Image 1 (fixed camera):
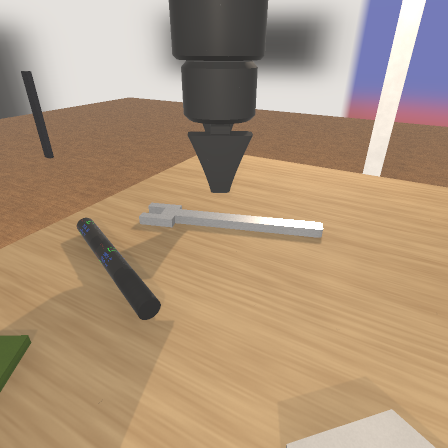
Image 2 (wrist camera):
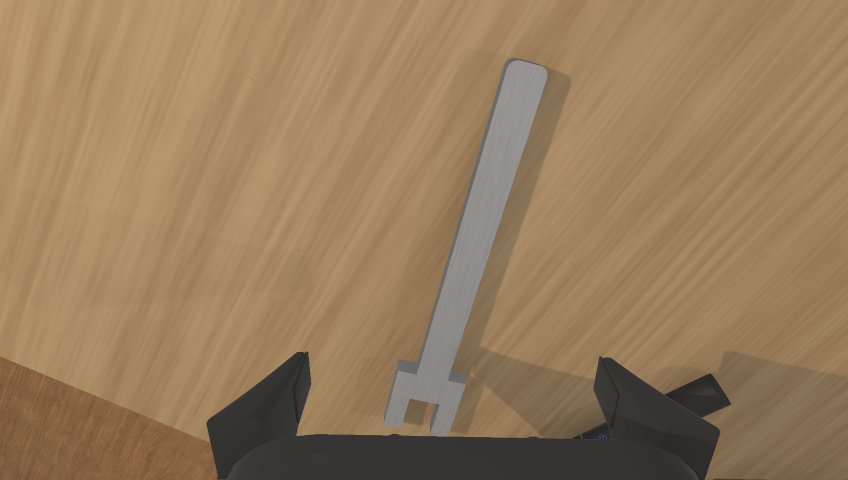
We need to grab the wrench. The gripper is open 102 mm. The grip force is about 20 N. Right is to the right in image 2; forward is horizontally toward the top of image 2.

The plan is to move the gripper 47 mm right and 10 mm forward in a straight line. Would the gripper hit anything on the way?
No.
